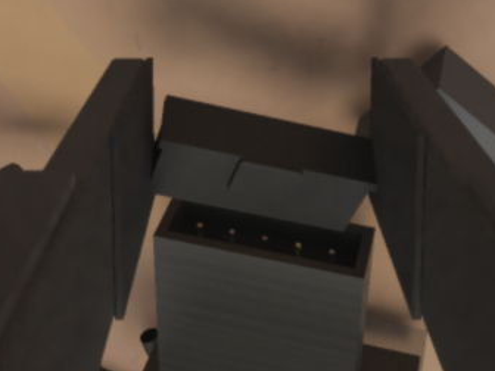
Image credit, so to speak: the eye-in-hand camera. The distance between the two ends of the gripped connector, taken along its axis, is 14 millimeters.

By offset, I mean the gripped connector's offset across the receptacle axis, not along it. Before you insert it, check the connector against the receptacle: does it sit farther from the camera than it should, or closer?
Closer
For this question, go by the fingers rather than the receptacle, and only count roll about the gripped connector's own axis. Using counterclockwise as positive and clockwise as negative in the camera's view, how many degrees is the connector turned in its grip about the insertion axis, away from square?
-2°
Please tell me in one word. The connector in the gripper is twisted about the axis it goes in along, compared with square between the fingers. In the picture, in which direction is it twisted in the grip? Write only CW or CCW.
CW
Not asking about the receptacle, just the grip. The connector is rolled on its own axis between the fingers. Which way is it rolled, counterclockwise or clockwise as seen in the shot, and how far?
Clockwise, 2°
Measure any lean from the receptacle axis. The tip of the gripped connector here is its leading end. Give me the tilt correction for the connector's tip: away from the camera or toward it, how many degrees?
Toward the camera, 13°
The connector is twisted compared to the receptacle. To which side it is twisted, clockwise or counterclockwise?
Counterclockwise
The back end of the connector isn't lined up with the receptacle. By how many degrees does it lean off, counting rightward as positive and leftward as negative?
+16°
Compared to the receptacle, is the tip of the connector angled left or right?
Left.
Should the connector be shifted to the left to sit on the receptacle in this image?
No
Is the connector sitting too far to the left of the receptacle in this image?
Yes
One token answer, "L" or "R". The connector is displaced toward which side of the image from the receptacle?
L
